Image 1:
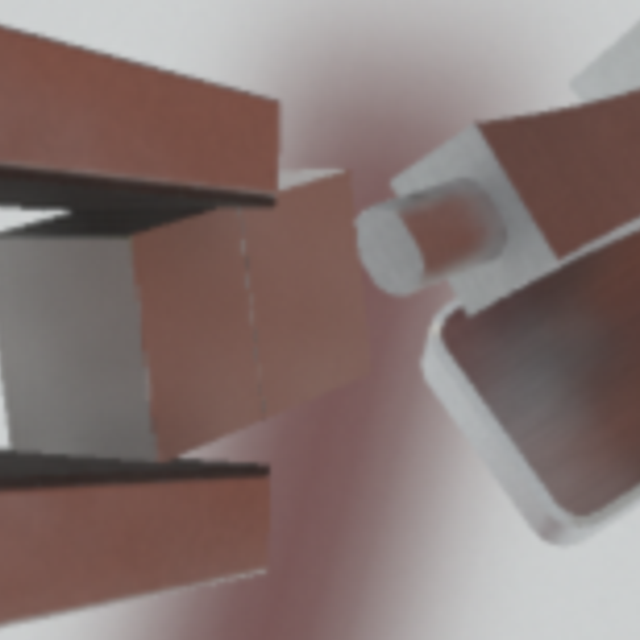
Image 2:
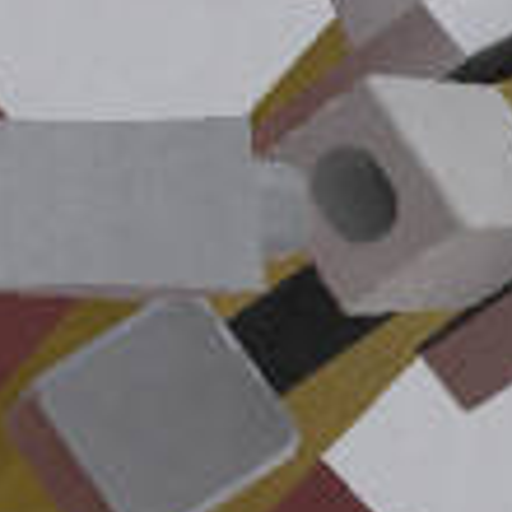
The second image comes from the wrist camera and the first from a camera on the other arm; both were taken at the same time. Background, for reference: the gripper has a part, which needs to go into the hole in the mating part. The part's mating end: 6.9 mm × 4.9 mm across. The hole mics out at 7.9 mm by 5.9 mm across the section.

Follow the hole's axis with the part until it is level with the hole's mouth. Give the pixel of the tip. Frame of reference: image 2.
x=349, y=211

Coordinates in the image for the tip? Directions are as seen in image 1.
x=387, y=251

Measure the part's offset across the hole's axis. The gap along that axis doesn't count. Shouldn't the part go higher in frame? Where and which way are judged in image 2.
Yes

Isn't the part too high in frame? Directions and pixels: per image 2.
No

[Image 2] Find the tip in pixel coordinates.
x=280, y=210

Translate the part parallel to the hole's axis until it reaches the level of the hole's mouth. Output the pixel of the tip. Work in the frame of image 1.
x=303, y=281

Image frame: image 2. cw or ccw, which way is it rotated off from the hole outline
cw

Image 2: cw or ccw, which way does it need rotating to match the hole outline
ccw

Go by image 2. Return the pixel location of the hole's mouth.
x=353, y=194

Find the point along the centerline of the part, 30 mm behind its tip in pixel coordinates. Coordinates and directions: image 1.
x=582, y=180

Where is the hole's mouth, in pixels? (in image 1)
x=289, y=270

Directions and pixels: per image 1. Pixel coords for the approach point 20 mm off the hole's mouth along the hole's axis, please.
x=439, y=217

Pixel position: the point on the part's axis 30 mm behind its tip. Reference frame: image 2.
x=56, y=208
